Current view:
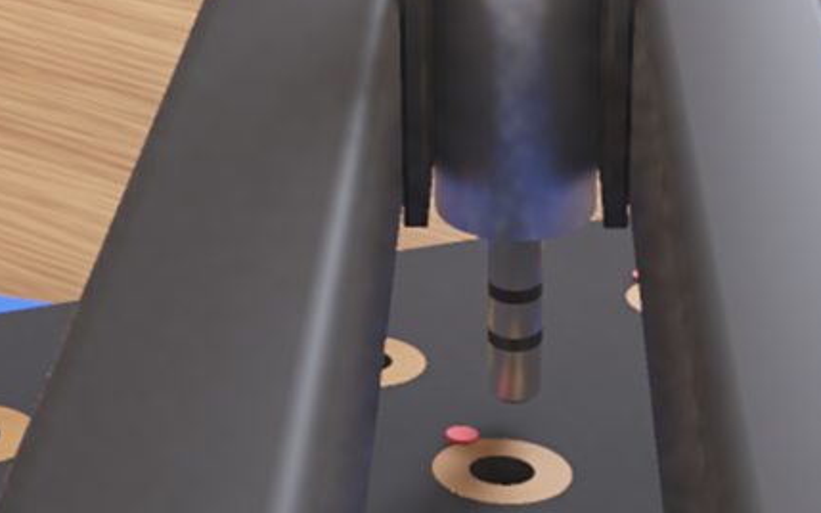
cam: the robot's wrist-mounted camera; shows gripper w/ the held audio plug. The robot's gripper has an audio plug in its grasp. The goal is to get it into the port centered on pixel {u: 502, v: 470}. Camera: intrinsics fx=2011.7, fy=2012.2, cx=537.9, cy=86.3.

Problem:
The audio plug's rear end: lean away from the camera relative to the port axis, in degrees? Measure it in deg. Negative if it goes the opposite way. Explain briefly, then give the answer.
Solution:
If it were straight, the audio plug would be seen about 65° from end-on
It's seen about 58° from end-on
Its rear end leans 65 - 58 = 7° toward the camera, so its tip points away from the camera
Final answer: -7
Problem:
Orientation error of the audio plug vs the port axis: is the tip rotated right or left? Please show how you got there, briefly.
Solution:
Tip at (514, 393)
20 mm back along its center line: (516, 117)
If it were straight, that would be at (536, 104)
The difference has a component of 19.2 px left
At about 15.92 px/mm, that's 19.2 / 15.92 = 1.2 mm
Its rear end leans asin(1.2 / 20) = 3° that way, so its tip points right
Final answer: right
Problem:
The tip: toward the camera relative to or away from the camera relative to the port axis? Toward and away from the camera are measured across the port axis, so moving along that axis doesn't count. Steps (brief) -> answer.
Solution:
Tip at (514, 393), port at (502, 470)
Gap along the axis ≈ 1.5 mm
Pushed straight in, it lands at (513, 414)
Its miss has a component of 56.6 px away from the camera
Scale that way ≈ 6.9 px/mm
Offset = 56.6 / 6.9 = 8.2 mm
Final answer: away
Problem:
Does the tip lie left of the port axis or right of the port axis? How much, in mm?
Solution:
0.5 mm right
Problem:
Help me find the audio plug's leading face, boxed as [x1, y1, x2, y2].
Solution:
[496, 384, 533, 403]
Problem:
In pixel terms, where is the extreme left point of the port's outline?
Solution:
(468, 468)
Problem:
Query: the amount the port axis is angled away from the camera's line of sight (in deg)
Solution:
63
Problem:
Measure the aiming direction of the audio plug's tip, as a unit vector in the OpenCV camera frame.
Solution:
[-0.01, 0.92, 0.39]
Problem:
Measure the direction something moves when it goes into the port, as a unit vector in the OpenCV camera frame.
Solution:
[-0.07, 0.96, 0.27]
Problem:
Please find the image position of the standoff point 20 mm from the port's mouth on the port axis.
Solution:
(524, 166)
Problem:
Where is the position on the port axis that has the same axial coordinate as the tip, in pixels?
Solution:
(503, 448)
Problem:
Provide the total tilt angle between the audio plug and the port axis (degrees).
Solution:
8
